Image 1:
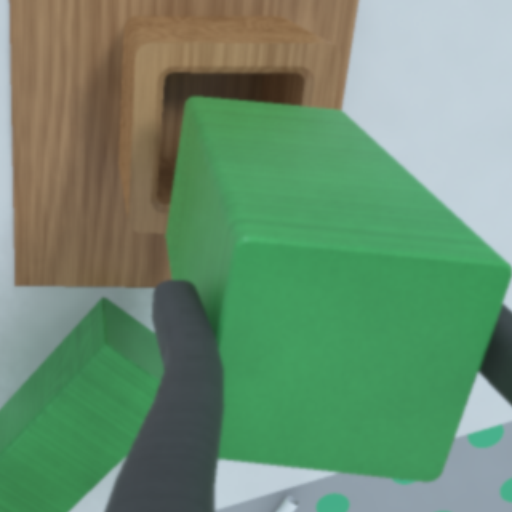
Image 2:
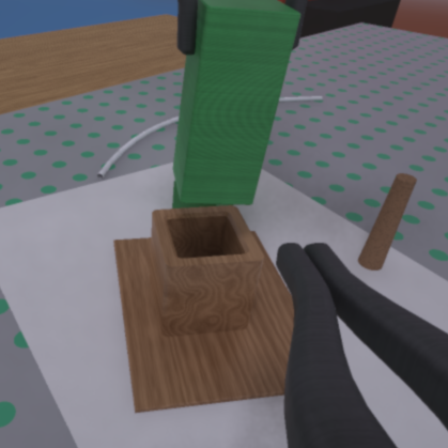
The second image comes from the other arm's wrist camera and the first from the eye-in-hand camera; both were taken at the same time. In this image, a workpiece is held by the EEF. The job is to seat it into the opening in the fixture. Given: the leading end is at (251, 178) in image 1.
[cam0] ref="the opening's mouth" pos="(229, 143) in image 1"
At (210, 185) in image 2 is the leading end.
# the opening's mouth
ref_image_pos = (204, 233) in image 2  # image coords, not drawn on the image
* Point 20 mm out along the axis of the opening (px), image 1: (243, 165)
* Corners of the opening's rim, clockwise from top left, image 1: (165, 73), (308, 74), (289, 208), (157, 207)
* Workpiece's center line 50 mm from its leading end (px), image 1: (293, 264)
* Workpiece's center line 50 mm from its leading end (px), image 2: (228, 90)
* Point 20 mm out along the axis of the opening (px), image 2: (208, 203)
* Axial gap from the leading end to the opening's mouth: 30.5 mm
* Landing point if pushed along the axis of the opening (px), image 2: (204, 232)
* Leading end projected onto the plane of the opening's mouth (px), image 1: (229, 143)
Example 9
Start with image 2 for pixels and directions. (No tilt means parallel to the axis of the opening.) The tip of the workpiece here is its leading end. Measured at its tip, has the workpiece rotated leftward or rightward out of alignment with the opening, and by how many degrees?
Leftward, 3°
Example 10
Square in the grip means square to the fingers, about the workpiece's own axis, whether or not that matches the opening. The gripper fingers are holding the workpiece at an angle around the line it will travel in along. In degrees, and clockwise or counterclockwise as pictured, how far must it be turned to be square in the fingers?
4 degrees, counterclockwise
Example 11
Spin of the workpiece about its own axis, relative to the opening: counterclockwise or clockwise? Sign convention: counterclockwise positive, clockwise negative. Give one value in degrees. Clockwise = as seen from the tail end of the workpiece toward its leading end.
-4
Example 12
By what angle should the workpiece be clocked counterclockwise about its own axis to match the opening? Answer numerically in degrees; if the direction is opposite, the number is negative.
4
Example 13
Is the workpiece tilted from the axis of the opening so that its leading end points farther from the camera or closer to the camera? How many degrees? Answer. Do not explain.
Closer, 1°
